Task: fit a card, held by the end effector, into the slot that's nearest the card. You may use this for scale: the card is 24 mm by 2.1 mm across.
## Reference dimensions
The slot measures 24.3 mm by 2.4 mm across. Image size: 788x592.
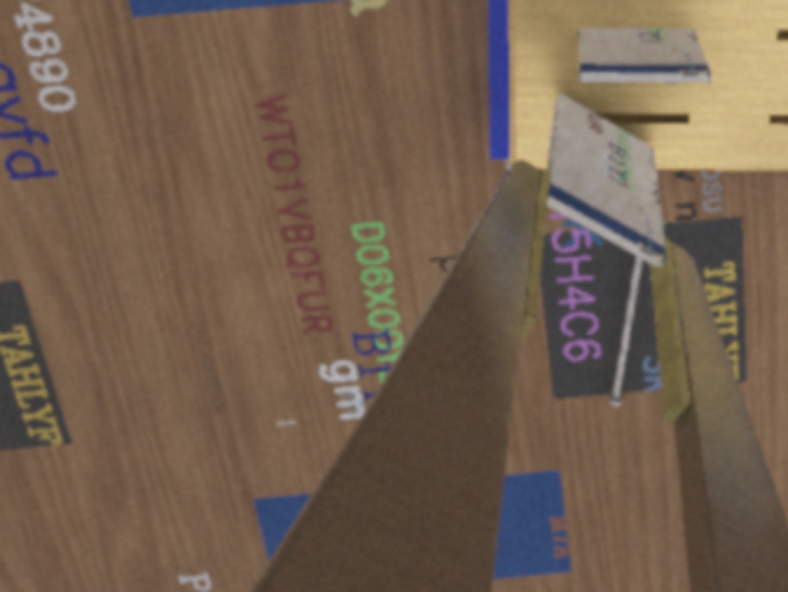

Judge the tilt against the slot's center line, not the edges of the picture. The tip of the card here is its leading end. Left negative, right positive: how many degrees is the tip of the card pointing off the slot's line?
2.4°
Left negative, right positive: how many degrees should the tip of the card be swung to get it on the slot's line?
-2.4°
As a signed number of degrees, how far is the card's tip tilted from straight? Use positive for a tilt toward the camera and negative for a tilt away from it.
+2.5°
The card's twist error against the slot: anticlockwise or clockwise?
The twist error is clockwise.
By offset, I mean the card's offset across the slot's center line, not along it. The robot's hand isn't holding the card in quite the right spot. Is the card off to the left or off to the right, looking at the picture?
It's off to the left.
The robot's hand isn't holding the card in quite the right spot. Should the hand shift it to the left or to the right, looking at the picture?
It should shift it to the right.
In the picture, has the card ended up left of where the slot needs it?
Yes
